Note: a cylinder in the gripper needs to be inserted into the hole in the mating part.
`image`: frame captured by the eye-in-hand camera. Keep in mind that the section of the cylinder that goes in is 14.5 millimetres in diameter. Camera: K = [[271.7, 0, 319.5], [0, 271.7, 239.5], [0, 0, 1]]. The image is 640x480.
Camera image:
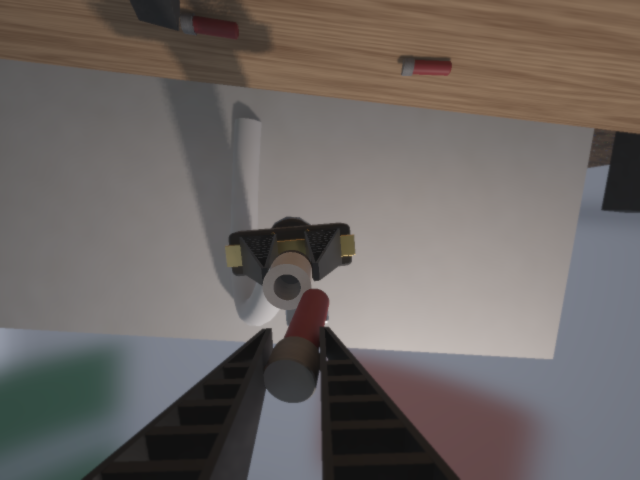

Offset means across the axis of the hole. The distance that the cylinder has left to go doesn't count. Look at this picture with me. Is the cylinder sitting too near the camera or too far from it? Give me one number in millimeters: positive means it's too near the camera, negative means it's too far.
-1.2 mm

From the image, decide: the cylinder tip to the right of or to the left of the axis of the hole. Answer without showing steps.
right

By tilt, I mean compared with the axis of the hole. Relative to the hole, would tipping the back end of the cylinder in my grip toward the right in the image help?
Yes

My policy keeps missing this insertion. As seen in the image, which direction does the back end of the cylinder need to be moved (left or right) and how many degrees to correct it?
Right, 8 degrees

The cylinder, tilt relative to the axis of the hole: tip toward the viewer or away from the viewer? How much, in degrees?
6° toward

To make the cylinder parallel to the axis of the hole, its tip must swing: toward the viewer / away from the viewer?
away
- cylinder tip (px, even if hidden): x=315, y=299
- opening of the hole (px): x=287, y=287
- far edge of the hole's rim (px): x=285, y=300
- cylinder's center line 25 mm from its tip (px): x=306, y=328
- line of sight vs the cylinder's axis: 30°
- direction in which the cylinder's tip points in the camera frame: [0.15, -0.28, 0.95]
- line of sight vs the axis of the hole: 22°
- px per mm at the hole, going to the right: 1.9
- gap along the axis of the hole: 8.1 mm
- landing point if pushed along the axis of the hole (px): x=315, y=293
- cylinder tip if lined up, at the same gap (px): x=285, y=293
